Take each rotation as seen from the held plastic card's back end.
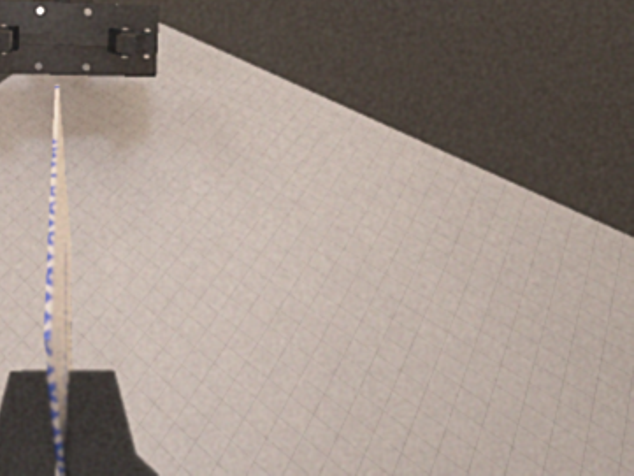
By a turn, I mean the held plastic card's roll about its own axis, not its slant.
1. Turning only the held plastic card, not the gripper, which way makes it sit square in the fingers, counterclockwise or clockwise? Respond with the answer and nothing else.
Clockwise
